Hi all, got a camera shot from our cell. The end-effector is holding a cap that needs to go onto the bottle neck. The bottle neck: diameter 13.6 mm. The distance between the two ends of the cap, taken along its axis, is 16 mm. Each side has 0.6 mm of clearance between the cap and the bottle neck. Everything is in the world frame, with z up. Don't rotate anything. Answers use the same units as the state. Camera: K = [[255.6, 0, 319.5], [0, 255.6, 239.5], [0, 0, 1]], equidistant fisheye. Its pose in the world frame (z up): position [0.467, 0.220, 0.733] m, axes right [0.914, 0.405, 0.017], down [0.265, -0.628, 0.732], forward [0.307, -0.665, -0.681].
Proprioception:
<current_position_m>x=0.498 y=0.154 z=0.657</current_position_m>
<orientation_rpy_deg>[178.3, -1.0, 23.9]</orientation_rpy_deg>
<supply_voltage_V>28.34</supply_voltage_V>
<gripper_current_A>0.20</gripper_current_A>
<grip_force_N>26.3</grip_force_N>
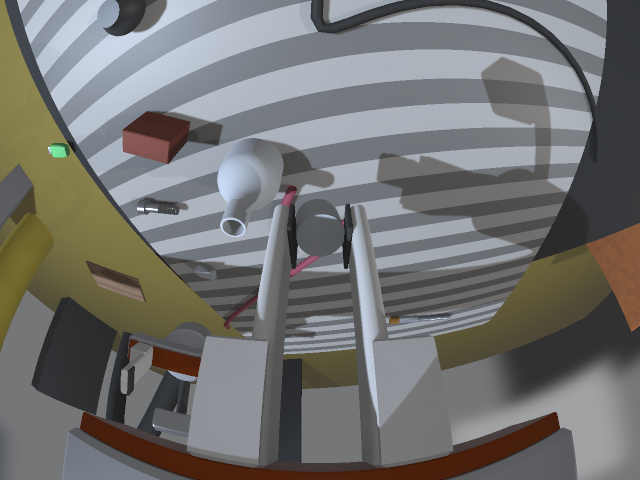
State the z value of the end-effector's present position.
0.657 m
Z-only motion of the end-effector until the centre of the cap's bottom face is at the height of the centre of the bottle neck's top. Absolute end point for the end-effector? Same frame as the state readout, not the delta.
x=0.498 y=0.154 z=0.654
